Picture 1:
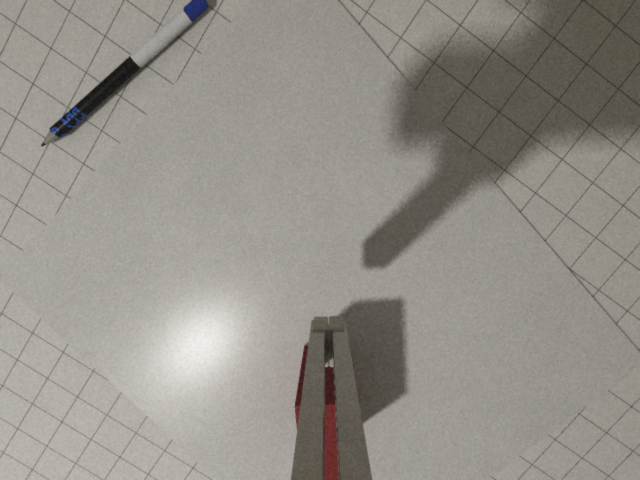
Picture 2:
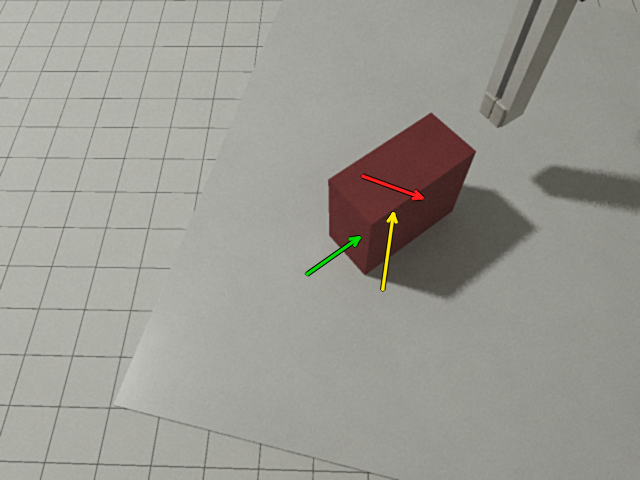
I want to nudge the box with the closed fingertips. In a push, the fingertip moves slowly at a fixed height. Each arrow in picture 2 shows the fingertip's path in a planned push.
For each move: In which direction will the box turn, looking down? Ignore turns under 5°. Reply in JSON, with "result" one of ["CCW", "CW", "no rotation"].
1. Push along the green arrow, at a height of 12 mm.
{"result": "no rotation"}
